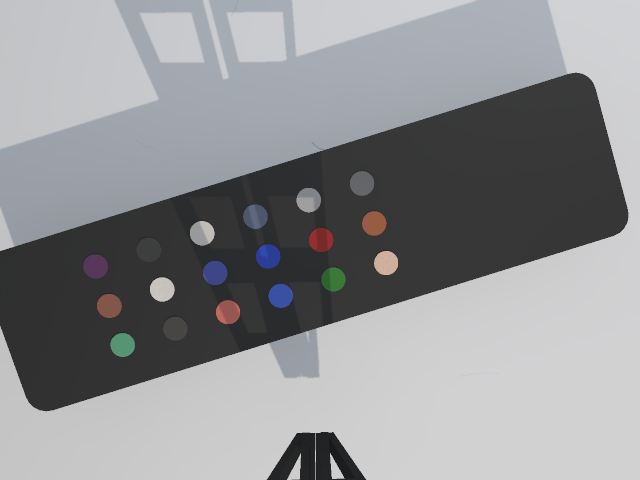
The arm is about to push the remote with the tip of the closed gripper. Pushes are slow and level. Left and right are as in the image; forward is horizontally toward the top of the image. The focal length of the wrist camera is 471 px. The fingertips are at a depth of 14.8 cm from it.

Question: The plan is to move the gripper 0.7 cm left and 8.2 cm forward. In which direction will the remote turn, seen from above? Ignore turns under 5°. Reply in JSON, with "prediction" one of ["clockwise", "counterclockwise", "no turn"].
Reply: {"prediction": "clockwise"}

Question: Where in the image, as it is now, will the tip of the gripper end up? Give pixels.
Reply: [292, 175]
